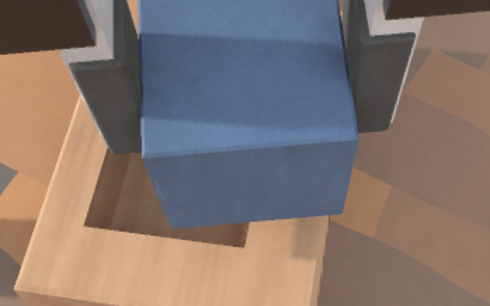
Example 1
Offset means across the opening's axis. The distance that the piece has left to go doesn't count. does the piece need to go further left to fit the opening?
yes
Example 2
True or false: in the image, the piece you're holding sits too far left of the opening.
False
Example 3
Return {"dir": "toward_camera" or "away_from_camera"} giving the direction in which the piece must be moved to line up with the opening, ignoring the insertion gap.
{"dir": "away_from_camera"}
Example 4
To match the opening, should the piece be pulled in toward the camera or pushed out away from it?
Pushed out
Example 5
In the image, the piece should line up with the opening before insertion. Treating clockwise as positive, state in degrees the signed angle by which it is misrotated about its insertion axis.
-14°
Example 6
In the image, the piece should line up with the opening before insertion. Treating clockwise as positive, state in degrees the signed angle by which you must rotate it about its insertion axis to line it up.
+14°
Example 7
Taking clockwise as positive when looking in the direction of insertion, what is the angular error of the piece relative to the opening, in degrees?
-14°
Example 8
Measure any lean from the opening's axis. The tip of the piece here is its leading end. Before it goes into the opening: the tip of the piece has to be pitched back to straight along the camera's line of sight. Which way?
Toward the lens
